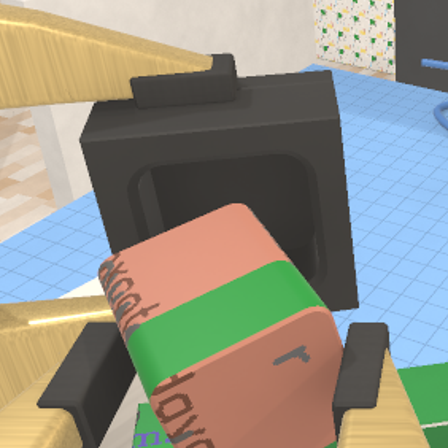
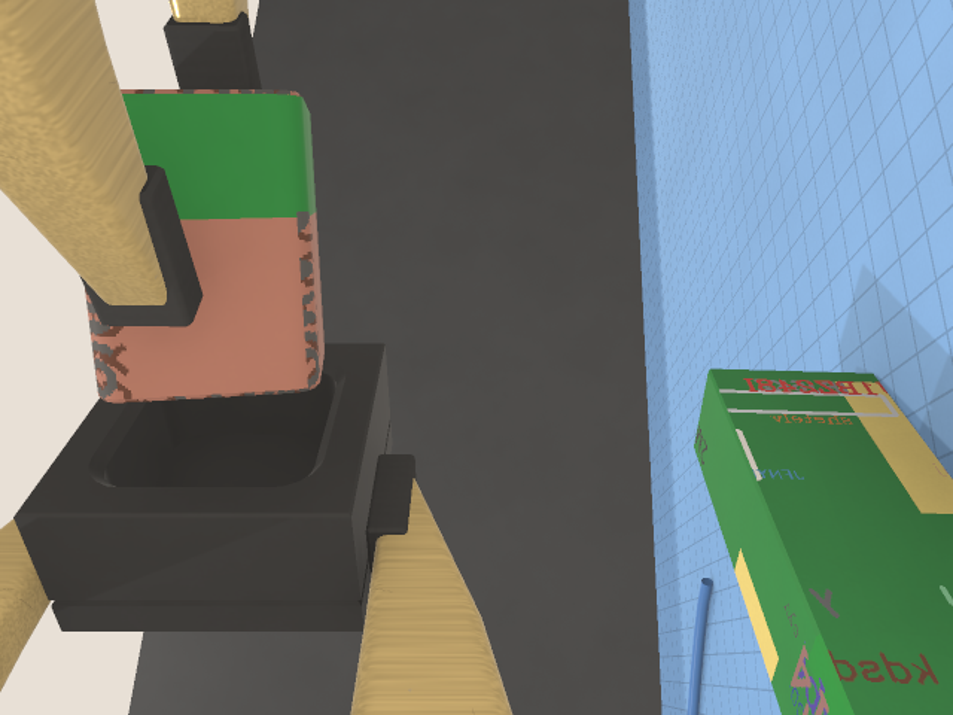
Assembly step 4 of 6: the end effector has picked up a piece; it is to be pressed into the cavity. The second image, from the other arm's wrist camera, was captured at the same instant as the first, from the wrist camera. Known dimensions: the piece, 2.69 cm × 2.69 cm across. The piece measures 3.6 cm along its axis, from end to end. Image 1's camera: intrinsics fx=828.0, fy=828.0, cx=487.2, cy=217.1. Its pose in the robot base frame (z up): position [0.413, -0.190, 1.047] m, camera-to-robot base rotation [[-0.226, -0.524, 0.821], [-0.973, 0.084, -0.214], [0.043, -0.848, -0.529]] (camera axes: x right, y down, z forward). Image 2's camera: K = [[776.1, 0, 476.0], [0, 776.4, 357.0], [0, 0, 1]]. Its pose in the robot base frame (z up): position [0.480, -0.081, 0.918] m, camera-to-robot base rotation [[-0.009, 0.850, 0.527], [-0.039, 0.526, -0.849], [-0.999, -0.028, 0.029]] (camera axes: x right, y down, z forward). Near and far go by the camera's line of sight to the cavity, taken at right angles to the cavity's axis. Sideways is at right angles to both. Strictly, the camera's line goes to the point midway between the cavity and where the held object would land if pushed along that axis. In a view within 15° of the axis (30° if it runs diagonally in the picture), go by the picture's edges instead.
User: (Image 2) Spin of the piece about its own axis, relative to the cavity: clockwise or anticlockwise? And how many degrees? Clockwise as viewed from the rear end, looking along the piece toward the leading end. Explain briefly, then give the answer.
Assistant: Across its leading end, its midline runs from [126, 379] to [319, 368]
Matched to the cavity, that would run from [132, 375] to [317, 372]
So it's rolled about 9° anticlockwise
Answer: anticlockwise, 9 deg
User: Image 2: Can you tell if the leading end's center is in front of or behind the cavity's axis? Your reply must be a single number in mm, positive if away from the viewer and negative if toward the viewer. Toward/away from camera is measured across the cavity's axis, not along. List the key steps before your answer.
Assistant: Image 2: leading end at [224, 373], cavity at [227, 415]
Image 1: leading end at [198, 288], cavity at [233, 233]
Let g be the gap along the axis, d the offset away from image 2's camera, and s the offset to the right in image 2
s ≈ 0.7 mm
In image 2 it looks 5.7 mm out along the axis: 0.83 g + 0.56 d = 5.7
In image 1 it looks -5.5 mm across the axis (right is positive): 0.84 d + 0.54 s = -5.5
Solving: g = 11.6 mm, d = -7.0 mm
Answer: -7.0
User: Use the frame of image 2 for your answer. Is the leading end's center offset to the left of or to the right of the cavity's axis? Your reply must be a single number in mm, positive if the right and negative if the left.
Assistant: +0.7
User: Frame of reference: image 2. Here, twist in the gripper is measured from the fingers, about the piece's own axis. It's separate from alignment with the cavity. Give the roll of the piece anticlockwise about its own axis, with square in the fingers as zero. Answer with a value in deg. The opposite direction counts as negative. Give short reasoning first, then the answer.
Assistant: Across its leading end, its midline runs from [126, 379] to [319, 368]
Square in the fingers, that would run from [132, 375] to [317, 372]
So it's rolled about 10° anticlockwise
Answer: +10
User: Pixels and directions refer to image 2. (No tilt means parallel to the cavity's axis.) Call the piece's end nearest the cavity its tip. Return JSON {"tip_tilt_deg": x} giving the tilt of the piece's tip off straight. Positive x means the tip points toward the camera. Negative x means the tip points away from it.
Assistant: {"tip_tilt_deg": 19}
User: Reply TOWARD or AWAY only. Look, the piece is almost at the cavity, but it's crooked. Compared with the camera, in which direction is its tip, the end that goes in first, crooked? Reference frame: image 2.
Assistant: TOWARD
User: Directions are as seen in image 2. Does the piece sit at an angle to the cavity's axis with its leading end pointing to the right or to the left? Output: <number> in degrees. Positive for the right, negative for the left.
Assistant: -6
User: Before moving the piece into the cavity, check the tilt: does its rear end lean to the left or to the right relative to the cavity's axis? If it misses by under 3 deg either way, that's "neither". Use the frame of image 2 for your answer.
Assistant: right
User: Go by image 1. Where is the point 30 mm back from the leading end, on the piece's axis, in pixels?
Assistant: [254, 385]
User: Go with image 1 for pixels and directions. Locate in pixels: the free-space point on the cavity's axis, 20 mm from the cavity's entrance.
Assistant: [230, 296]
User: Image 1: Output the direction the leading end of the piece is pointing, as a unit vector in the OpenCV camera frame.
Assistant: [-0.54, -0.43, 0.72]
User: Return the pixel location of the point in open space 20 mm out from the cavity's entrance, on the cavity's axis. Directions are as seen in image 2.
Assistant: [203, 299]
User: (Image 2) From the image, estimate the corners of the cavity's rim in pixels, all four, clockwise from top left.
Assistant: [163, 363], [339, 363], [307, 479], [89, 479]
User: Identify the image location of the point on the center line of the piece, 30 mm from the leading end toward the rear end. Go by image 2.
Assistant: [204, 151]
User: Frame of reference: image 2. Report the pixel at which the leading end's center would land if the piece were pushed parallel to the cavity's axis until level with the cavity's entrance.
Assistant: [238, 440]
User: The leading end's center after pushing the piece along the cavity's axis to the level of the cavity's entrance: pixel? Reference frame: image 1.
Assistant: [201, 252]
